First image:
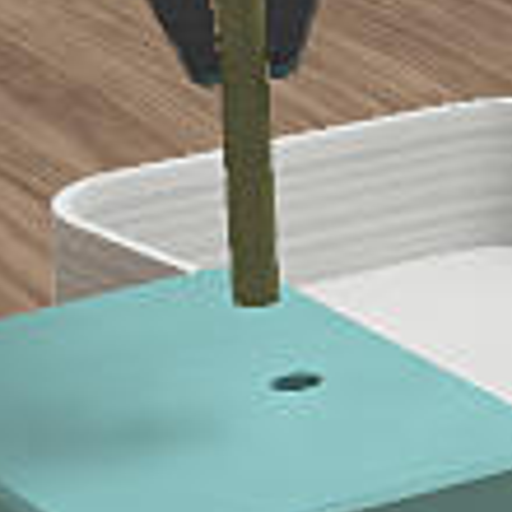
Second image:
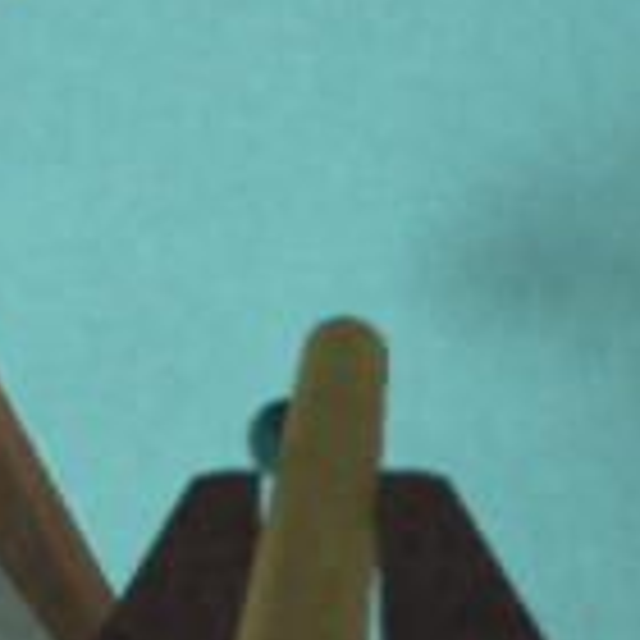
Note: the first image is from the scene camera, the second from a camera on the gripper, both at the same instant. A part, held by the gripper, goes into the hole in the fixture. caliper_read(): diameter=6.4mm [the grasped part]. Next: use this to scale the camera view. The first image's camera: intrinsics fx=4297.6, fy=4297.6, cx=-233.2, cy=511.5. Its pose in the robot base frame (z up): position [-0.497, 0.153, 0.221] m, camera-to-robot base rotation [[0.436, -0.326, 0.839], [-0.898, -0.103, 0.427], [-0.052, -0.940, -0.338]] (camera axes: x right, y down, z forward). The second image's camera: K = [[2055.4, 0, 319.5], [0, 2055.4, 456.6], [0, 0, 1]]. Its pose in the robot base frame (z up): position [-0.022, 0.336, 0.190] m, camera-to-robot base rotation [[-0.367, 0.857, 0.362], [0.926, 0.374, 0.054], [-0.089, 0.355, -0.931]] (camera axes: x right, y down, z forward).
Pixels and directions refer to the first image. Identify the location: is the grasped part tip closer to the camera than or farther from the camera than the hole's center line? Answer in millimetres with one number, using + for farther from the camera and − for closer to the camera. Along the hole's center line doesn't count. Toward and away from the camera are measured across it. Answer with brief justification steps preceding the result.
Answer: The first image: tip at x=256, y=299, hole at x=293, y=381
The second image: tip at x=344, y=358, hole at x=293, y=440
Let g be the gap along the axis, d the offset away from the first image's camera, and s the offset to the right in the first image
s ≈ -4.2 mm
In the first image it looks 11.3 mm out along the axis: 0.94 g + 0.35 d = 11.3
In the second image it looks -6.3 mm out along the axis: 0.32 g + 0.94 d + 0.09 s = -6.3
Solving: g = 16.5 mm, d = -11.9 mm
Final answer: -11.9
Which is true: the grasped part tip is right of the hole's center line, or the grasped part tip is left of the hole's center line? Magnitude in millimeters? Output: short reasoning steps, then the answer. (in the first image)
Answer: Tip at x=256, y=299, hole at x=293, y=381
Gap along the axis ≈ 16.4 mm
Pushed straight in, it lands at x=265, y=413
Its miss has a component of 30.7 px left
Scale that way ≈ 7.37 px/mm
Offset = 30.7 / 7.37 = 4.2 mm
Final answer: left, 4.2 mm
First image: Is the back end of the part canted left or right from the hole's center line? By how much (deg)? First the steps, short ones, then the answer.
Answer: Tip at x=256, y=299
30 mm back along its center line: x=244, y=84
If it were straight, that would be at x=237, y=84
The difference has a component of 6.7 px right
At about 7.65 px/mm, that's 6.7 / 7.65 = 0.9 mm
Its back end leans asin(0.9 / 30) = 2° that way, so its tip points left
Final answer: right, 2°
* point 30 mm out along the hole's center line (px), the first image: x=276, y=173
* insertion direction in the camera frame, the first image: [0.12, 0.92, 0.36]
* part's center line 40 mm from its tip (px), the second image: x=315, y=568
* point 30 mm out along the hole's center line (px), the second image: x=278, y=582
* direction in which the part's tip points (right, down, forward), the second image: [0.05, -0.33, 0.94]
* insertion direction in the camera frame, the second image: [0.02, -0.33, 0.95]
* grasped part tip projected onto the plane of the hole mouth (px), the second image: x=346, y=300
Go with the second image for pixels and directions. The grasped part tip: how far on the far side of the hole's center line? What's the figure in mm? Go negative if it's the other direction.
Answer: -12.0
